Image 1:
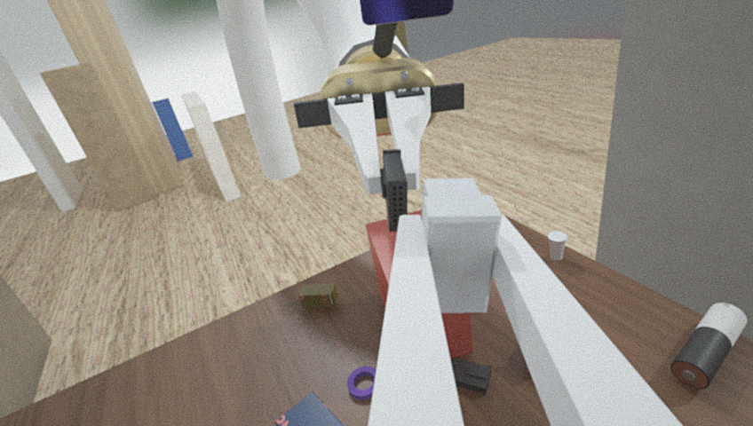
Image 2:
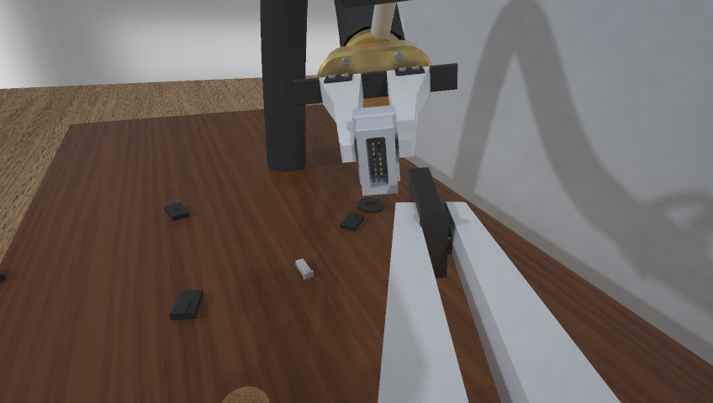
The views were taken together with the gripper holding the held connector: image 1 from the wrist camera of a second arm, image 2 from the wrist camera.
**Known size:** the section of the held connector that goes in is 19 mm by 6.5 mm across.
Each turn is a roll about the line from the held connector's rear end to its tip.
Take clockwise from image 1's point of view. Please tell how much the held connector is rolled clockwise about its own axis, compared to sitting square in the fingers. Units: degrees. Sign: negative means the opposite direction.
4

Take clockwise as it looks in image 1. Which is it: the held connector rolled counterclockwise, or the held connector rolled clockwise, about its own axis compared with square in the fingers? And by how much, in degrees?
4° clockwise

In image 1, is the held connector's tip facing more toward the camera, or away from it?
Toward

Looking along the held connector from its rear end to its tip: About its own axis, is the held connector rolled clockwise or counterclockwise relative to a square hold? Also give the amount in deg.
4° counterclockwise

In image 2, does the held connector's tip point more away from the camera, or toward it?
Away
